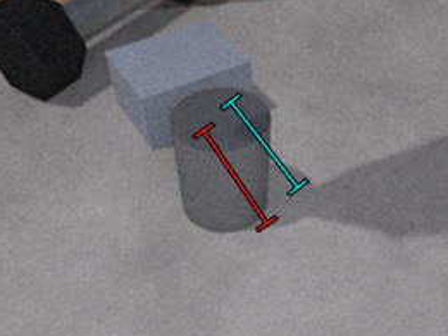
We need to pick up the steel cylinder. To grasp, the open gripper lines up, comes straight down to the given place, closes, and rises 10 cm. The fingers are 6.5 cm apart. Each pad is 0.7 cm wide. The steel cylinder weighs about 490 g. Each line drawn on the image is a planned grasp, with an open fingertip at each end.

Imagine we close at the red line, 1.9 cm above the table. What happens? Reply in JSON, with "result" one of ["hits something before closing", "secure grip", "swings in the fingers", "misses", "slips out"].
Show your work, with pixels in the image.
Open fingertips: (203, 130) and (267, 223)
Way in: clear.
The fingers overlap it by 3.0 cm from their tips.
Width at the pads: 3.9 cm
Once gripped, the pads press on it head-on.
Weight: about 490 g
Center of mass: (222, 162), 0.3 cm horizontally from the middle of where it's gripped
The pads can hold that.
Answer: {"result": "secure grip"}
